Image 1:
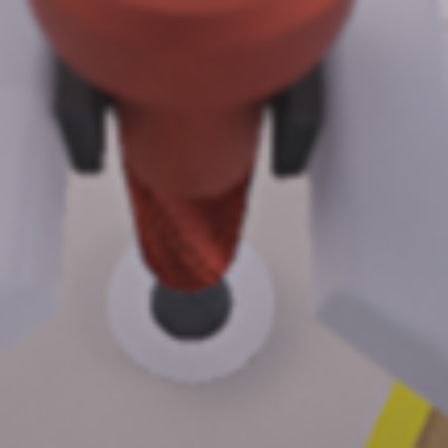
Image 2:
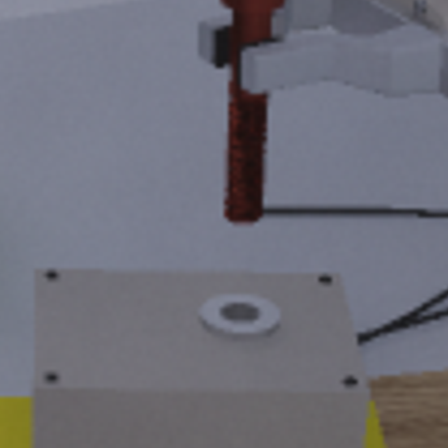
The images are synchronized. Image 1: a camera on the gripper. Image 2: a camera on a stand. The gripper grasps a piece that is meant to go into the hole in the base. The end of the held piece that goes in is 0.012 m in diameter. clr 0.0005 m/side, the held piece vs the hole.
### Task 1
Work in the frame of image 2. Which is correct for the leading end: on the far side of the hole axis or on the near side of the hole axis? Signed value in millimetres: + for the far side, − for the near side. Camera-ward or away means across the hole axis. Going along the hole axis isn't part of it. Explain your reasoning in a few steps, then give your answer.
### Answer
Leading end at (243, 216), hole at (240, 312)
Gap along the axis ≈ 34.5 mm
Pushed straight in, it lands at (236, 314)
Its miss has a component of 2.4 px to the near side
Scale that way ≈ 1.52 px/mm
Offset = 2.4 / 1.52 = 1.6 mm
Final answer: -1.6
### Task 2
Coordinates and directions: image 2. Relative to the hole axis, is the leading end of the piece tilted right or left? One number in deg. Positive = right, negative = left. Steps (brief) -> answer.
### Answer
Leading end at (243, 216)
50 mm back along its center line: (250, 62)
If it were straight, that would be at (254, 61)
The difference has a component of 4.7 px left
At about 3.45 px/mm, that's 4.7 / 3.45 = 1.4 mm
Its tail end leans asin(1.4 / 50) = 2° that way, so its leading end points right
Final answer: +2
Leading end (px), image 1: (188, 246)
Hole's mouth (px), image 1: (191, 301)
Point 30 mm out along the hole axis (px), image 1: (192, 268)
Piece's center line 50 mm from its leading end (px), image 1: (189, 84)
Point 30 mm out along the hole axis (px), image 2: (247, 227)
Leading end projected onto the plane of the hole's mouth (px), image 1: (187, 289)
